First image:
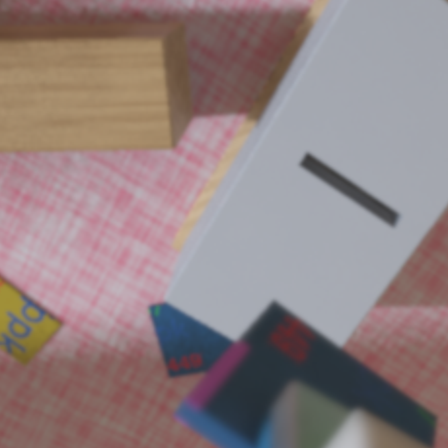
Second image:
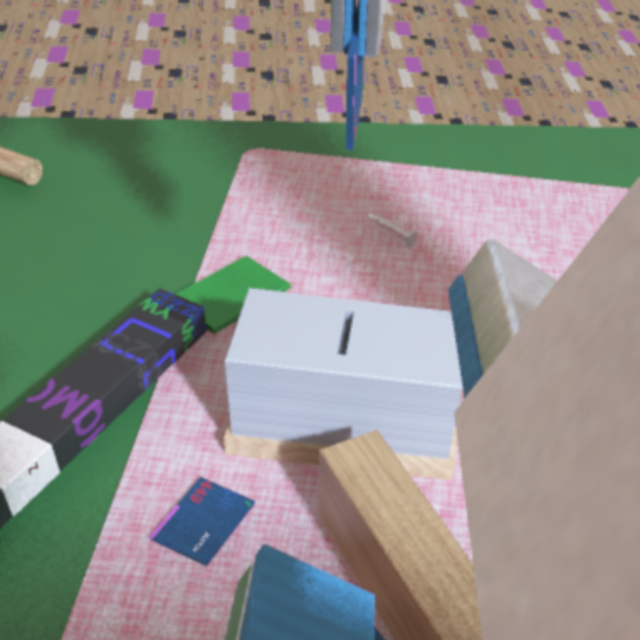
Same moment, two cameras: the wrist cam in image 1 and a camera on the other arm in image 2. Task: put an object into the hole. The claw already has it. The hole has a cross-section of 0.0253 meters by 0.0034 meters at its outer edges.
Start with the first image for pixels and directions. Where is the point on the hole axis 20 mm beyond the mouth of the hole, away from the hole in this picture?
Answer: [358, 218]

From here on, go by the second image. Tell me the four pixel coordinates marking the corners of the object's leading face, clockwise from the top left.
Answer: [356, 94], [363, 95], [353, 150], [345, 150]

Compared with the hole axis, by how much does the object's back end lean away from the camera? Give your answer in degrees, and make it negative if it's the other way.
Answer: -14

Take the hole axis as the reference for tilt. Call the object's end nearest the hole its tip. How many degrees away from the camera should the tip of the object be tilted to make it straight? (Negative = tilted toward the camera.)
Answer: -14°

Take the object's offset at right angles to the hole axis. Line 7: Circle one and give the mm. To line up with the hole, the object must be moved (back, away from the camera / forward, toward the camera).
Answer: Back, away from the camera, 6.3 mm

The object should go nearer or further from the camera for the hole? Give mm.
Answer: Further, 6.3 mm.

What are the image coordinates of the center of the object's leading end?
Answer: [354, 121]

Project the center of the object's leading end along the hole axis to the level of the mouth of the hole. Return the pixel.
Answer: [345, 343]

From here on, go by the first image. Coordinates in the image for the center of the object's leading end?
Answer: [351, 364]

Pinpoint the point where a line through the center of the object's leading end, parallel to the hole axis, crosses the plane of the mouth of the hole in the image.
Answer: [326, 177]

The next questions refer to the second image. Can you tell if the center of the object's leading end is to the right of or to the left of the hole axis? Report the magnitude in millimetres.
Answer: left, 0.1 mm

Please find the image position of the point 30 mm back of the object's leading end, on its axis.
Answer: [356, 34]

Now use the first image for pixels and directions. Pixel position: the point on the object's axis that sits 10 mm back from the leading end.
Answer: [338, 394]

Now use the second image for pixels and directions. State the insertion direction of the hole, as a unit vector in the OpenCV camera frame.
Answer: [-0.09, 0.70, 0.71]

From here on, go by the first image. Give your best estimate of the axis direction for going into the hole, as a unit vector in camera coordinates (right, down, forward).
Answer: [-0.03, -0.50, 0.87]

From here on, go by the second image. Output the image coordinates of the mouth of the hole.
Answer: [345, 332]

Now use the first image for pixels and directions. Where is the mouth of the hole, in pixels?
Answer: [351, 191]

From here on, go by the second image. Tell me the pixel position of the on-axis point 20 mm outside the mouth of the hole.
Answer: [347, 290]

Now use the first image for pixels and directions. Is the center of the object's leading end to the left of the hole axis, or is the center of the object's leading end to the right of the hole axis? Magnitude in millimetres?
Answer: left, 5.5 mm

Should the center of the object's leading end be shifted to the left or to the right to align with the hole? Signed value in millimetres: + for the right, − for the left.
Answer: 5.5
